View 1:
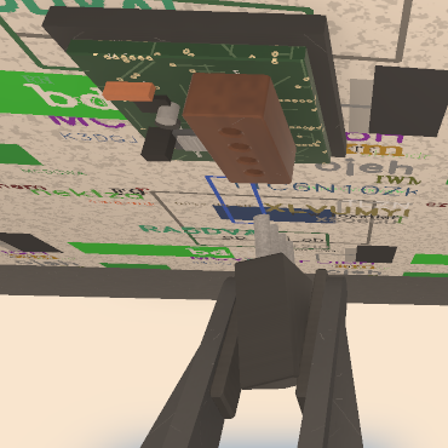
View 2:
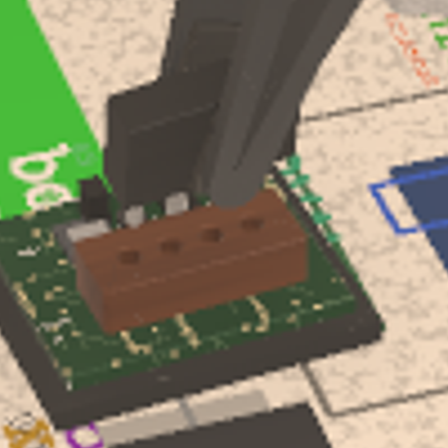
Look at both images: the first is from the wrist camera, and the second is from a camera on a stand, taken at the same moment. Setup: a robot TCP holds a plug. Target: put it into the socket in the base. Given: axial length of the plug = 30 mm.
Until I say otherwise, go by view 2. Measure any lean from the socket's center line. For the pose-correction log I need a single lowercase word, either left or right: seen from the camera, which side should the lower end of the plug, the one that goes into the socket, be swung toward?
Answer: right
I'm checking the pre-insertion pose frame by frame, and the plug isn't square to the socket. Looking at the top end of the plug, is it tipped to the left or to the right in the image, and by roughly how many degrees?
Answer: To the right, about 4°
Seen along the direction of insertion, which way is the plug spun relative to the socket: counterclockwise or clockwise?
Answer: It's spun counterclockwise.
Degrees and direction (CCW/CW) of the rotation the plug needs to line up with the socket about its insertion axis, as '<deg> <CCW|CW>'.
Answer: 3 CW
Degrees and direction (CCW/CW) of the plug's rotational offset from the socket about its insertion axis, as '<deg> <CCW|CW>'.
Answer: 3 CCW
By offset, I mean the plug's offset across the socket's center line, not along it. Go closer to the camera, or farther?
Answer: Farther.
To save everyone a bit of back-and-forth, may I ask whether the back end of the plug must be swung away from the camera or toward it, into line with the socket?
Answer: Away
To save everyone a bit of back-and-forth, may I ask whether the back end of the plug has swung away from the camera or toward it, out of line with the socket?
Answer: Toward
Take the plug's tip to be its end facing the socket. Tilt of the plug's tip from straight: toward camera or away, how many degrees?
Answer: Away, 12°
